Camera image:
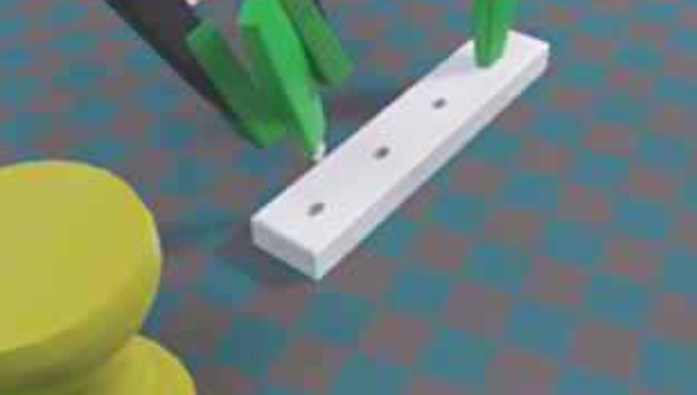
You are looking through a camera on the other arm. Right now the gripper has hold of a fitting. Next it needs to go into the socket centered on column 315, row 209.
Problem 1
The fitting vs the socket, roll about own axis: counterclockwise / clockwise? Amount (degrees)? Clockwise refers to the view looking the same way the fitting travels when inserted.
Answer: Hard to tell from this view: somewhere between 3 degrees counterclockwise and 38 degrees counterclockwise. A closer look or another angle would help.
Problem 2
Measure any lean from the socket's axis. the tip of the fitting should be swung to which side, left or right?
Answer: left
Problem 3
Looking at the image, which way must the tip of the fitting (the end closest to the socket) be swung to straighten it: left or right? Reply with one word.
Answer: left
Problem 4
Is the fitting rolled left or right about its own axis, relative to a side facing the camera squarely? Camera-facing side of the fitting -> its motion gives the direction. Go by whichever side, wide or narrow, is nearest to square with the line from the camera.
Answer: Left
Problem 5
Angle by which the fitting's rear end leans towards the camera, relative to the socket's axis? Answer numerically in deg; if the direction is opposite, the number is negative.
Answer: 15
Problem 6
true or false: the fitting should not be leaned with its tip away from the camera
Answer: true
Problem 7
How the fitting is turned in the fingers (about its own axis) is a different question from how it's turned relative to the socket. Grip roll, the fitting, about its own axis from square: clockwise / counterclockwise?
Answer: Counterclockwise
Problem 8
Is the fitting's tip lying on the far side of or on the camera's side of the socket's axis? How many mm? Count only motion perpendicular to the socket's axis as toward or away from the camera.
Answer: Far side, 11.1 mm
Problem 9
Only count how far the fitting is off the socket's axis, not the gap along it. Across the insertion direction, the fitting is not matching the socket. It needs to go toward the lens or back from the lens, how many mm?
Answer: Toward the lens, 11.1 mm.
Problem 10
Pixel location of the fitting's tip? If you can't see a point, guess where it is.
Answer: x=319, y=157
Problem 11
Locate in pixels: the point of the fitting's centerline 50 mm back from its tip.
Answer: x=260, y=20
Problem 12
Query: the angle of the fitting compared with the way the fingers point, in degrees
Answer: 21 degrees
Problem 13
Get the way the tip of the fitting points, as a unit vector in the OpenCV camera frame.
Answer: [0.21, 0.53, 0.82]
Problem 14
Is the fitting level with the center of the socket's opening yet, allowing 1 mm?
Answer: No
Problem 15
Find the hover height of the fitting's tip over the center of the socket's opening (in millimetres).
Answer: 7.1 mm
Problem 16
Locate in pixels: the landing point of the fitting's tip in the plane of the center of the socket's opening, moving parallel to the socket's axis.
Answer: x=321, y=178
